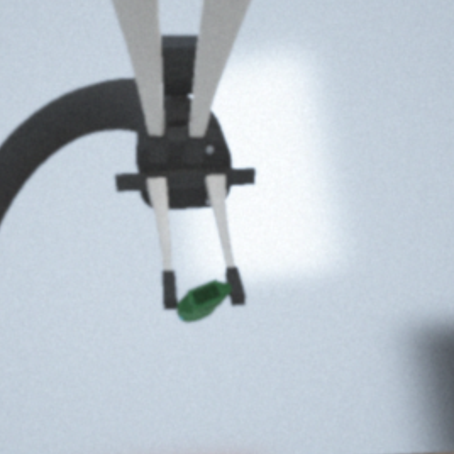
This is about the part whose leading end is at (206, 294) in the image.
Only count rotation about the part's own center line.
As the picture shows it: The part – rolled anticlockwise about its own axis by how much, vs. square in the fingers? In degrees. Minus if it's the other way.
19
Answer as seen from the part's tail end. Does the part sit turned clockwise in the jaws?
yes
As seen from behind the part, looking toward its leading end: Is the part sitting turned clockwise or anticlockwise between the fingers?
clockwise
